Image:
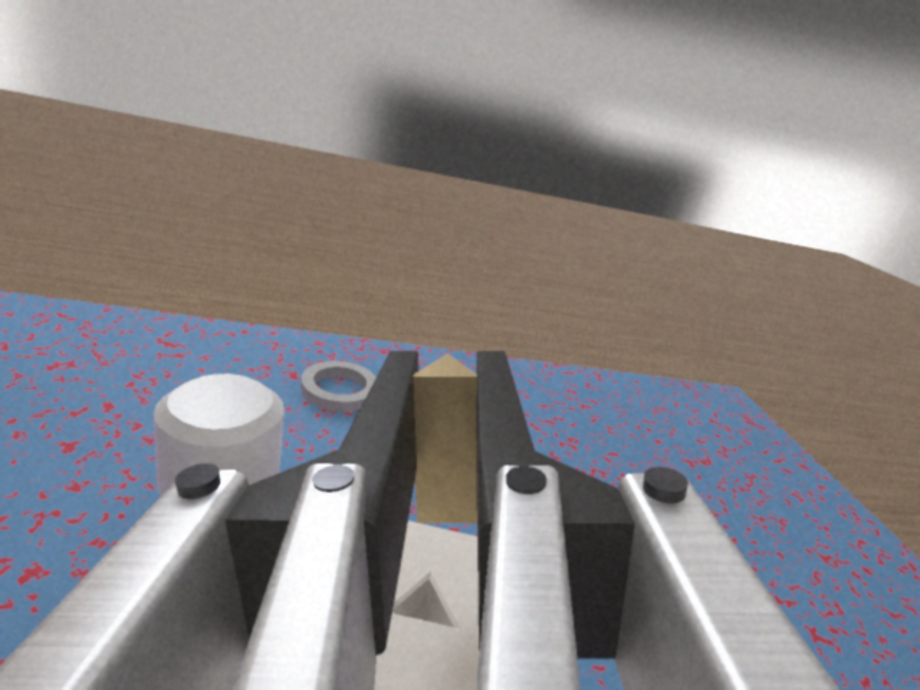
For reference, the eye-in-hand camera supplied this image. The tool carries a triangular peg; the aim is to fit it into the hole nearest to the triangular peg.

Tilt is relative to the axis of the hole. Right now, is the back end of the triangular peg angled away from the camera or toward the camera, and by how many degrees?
Toward the camera, 3.9 degrees
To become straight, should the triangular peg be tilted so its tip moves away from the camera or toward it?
It should be tilted so its tip moves toward the camera.
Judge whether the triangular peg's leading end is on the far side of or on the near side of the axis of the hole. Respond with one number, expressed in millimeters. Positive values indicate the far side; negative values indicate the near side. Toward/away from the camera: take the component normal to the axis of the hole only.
+7.0
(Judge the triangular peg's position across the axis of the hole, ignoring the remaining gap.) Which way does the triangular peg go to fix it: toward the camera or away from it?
Toward the camera, 7.0 mm.
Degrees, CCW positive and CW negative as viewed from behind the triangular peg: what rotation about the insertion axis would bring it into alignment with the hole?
-3.1°
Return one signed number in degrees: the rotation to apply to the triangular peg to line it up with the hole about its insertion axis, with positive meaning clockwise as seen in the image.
3.1
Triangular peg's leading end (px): (448, 511)
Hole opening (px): (425, 602)
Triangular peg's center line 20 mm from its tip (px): (446, 423)
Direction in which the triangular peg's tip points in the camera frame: [0.01, 0.93, 0.37]
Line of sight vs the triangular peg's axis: 51.1°
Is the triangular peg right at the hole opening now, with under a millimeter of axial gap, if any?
No
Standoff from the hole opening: 16.9 mm
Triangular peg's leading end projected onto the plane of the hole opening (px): (431, 577)
